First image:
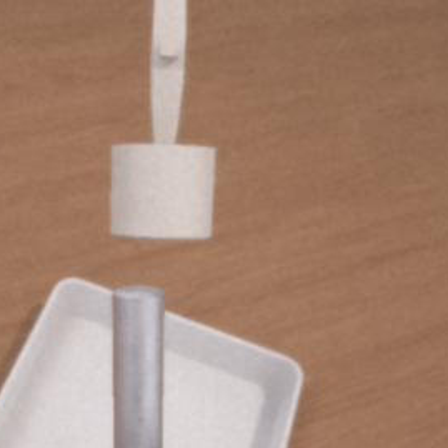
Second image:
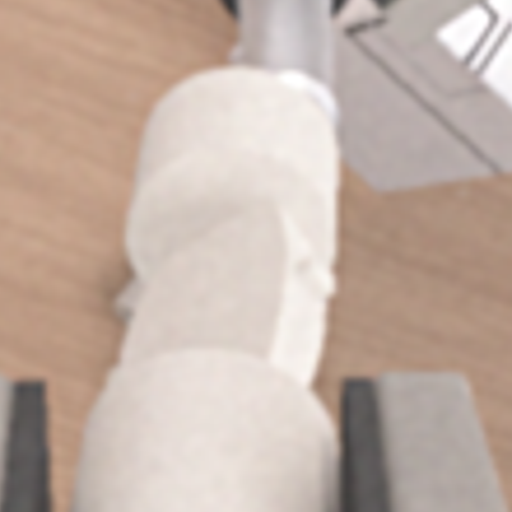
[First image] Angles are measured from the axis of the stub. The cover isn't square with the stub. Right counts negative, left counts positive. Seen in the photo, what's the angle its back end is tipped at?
-2°

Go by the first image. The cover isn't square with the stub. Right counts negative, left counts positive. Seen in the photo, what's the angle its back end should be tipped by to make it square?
2°

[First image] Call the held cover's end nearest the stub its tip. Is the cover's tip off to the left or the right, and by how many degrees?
The left, 2°

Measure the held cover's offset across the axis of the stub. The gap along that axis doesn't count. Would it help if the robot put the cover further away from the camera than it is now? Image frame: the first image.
No

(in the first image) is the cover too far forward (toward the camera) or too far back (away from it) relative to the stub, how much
too far back, 2 mm

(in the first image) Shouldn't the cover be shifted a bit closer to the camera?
Yes

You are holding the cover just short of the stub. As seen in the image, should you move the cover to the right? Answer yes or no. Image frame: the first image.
No

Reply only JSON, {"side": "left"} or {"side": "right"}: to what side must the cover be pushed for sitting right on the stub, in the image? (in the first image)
{"side": "left"}
